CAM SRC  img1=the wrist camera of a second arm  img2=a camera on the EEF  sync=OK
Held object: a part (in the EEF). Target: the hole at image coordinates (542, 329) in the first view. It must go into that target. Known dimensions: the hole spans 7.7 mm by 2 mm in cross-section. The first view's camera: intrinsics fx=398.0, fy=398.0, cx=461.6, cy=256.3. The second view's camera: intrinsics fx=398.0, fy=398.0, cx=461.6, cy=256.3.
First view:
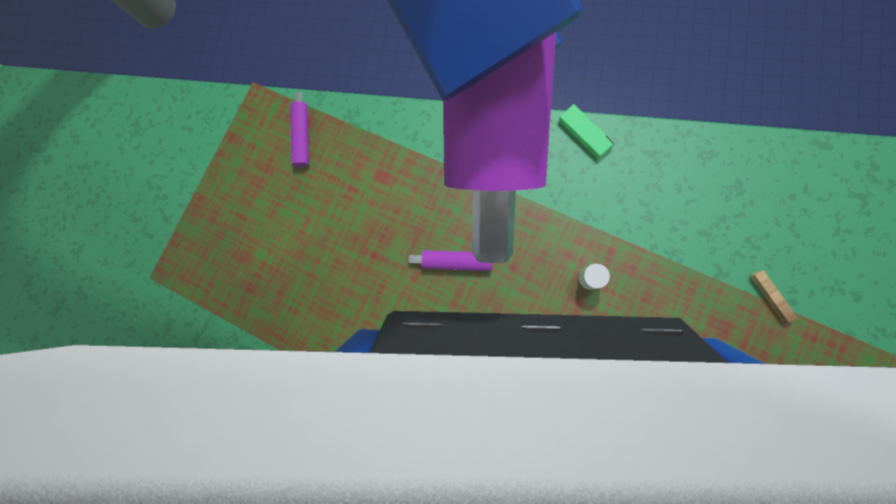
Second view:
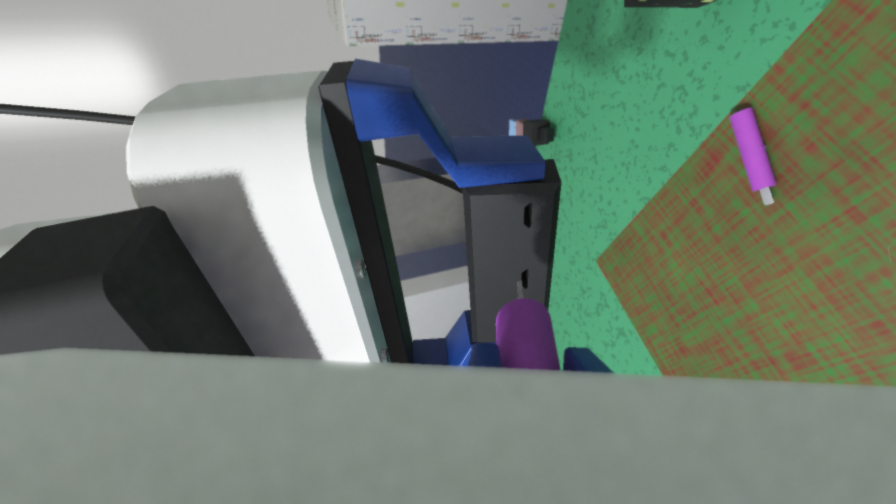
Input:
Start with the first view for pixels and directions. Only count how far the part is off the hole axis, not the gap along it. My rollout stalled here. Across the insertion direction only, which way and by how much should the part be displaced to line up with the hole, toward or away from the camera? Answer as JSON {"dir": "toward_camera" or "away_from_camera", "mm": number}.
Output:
{"dir": "away_from_camera", "mm": 4.1}
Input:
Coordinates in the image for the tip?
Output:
(492, 261)
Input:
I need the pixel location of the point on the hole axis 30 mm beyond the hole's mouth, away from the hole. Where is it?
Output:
(555, 163)
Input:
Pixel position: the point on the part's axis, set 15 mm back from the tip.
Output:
(495, 170)
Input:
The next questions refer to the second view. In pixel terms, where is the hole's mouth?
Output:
(524, 279)
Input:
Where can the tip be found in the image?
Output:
(519, 286)
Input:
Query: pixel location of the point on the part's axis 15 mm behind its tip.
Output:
(524, 330)
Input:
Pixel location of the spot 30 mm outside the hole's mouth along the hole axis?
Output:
(535, 362)
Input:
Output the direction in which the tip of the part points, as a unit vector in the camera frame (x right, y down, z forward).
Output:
[0.04, -0.60, 0.80]
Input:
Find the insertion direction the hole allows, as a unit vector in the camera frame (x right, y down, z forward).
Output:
[0.04, -0.61, 0.79]
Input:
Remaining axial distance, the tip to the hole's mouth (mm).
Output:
13.9 mm
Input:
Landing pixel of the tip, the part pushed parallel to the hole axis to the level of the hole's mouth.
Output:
(515, 253)
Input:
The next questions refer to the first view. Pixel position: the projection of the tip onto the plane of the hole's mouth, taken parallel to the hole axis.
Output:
(490, 335)
